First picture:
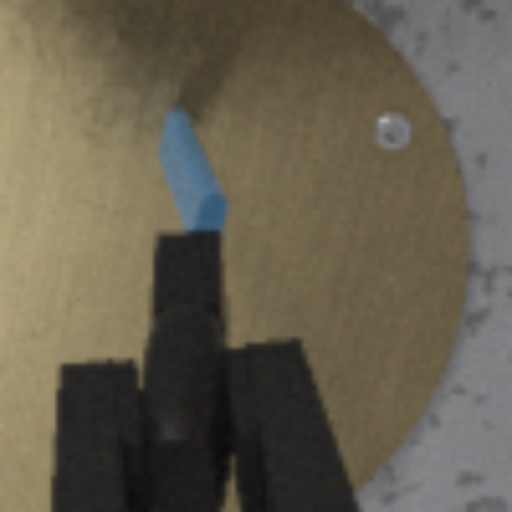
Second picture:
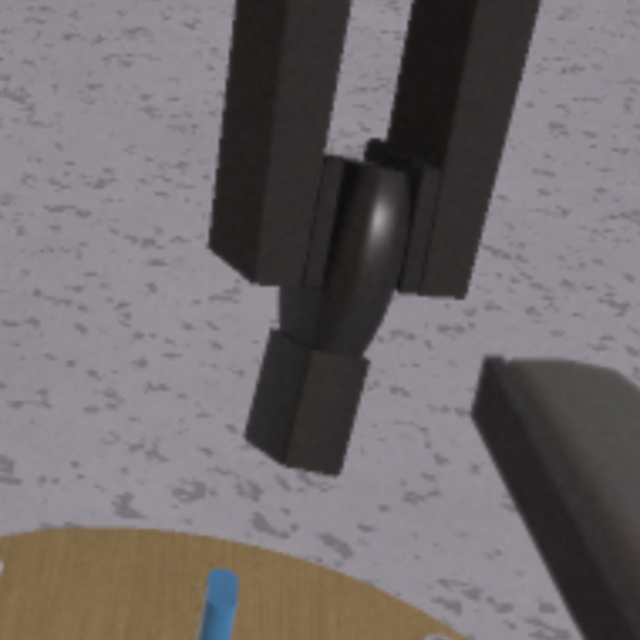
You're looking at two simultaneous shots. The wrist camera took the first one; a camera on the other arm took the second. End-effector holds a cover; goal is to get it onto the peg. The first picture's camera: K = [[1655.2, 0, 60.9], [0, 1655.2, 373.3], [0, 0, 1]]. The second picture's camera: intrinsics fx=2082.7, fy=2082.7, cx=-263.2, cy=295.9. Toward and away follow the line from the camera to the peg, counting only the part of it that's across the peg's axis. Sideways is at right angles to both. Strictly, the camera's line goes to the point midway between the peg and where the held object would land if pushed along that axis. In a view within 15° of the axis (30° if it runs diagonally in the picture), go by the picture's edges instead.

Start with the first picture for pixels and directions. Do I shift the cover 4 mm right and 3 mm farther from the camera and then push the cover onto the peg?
Not yet. Tilt the cover's tail end 13° right and 13° closer to the camera, pivoting on its leading end. Turn it 18° clockwise, as seen from its tail end. Then make that move, and push it straight on.
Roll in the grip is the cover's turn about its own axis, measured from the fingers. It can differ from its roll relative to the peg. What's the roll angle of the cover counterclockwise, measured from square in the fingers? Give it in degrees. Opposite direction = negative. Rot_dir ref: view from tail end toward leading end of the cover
0
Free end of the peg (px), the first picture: (209, 225)
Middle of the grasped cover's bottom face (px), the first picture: (192, 274)
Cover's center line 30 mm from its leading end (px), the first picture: (186, 438)
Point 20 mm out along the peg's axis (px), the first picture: (231, 277)
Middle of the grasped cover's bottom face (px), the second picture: (290, 457)
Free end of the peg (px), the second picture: (222, 588)
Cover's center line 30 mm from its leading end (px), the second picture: (350, 224)
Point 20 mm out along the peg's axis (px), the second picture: (248, 455)
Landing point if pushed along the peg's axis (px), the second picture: (262, 594)
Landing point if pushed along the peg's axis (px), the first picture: (173, 220)
